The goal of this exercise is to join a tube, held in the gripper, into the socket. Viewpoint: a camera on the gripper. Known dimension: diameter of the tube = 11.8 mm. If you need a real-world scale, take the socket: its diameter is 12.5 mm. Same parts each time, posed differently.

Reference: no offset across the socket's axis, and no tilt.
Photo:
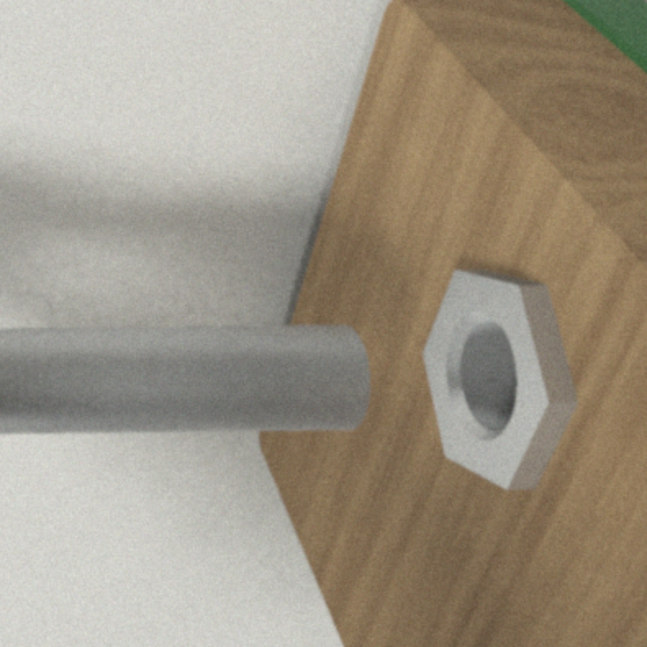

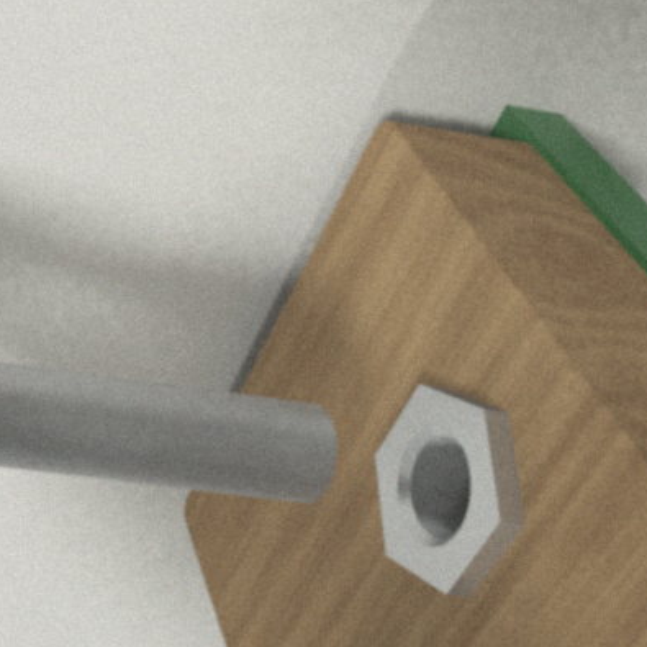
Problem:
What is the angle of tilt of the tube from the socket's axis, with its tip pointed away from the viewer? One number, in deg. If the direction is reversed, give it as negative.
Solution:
1
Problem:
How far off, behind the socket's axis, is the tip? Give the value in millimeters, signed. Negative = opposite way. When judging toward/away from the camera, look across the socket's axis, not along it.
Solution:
-2.2
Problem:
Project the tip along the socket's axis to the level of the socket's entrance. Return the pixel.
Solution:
[444, 469]
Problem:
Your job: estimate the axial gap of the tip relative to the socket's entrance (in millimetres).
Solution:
17.7 mm

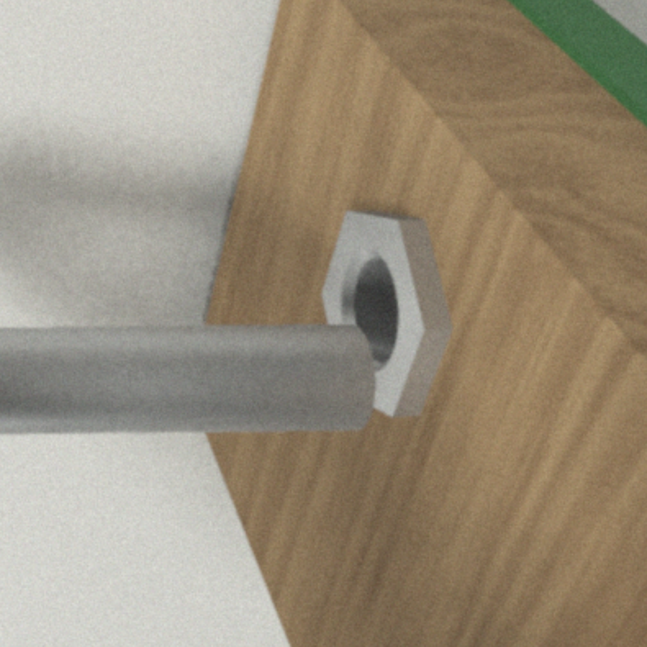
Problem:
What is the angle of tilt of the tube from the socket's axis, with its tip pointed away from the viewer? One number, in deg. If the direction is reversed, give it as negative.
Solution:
-2
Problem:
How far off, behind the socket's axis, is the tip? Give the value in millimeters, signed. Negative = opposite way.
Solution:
-8.0
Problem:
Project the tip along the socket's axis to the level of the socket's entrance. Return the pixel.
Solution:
[405, 375]
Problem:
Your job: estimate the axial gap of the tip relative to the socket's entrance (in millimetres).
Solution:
6.1 mm

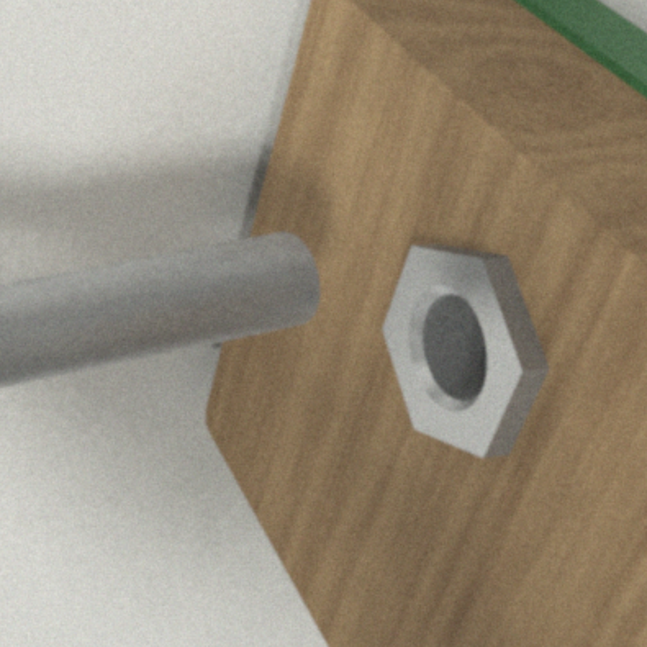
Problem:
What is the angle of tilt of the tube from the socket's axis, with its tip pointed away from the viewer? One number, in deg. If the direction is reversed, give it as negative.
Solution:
6
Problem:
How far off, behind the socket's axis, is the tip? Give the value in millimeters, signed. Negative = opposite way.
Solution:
11.5
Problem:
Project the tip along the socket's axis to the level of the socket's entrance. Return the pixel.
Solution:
[379, 270]
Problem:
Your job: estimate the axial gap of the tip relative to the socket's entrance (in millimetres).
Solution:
12.1 mm
